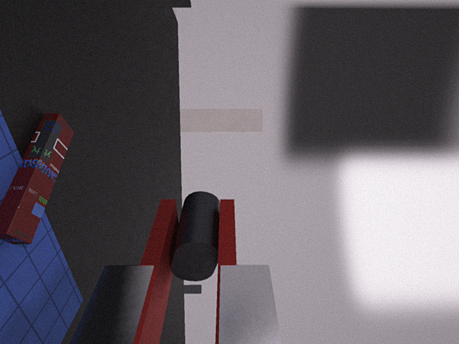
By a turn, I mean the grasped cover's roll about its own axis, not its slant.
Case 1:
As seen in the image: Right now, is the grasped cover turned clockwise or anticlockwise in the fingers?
clockwise

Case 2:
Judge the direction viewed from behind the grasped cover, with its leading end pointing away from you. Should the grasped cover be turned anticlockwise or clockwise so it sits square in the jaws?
anticlockwise

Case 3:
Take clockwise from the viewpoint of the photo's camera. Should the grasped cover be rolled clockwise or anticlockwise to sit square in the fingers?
anticlockwise

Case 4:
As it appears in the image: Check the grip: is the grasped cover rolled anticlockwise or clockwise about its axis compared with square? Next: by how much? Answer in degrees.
clockwise, 17°

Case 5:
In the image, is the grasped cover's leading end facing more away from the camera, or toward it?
away
